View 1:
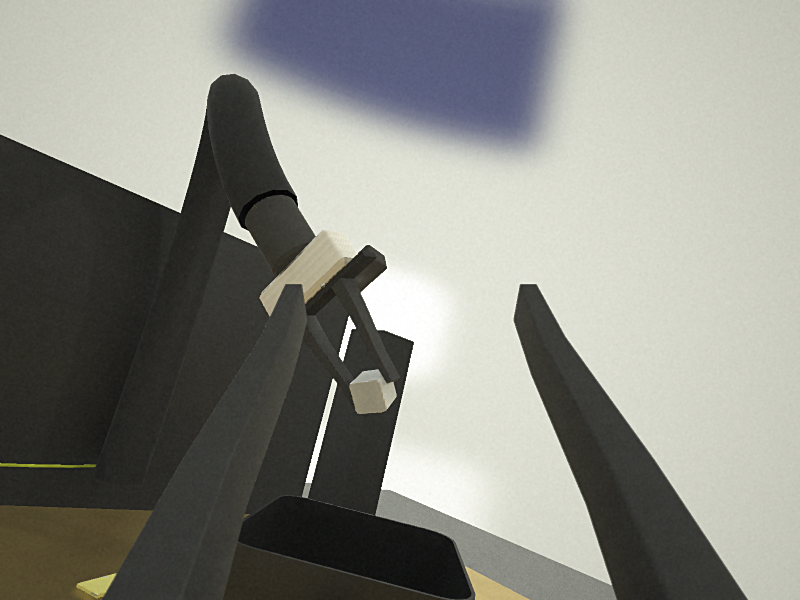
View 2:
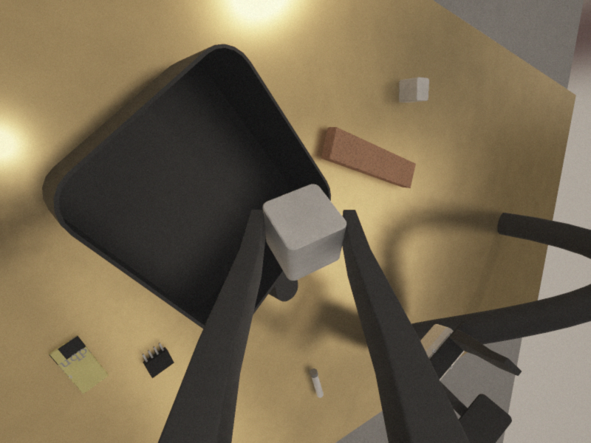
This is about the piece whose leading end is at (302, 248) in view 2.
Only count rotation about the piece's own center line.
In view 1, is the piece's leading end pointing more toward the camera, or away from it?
Toward
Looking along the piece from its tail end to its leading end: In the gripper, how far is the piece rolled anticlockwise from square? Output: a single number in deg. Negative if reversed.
28
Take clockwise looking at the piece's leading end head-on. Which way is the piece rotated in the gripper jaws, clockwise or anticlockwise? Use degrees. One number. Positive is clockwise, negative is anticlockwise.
28
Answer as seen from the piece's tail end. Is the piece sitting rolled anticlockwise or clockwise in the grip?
Anticlockwise
